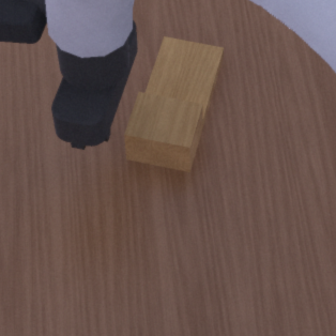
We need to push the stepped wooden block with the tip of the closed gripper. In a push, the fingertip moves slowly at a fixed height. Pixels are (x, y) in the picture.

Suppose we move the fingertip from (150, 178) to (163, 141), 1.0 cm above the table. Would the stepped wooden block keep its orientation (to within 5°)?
Yes.
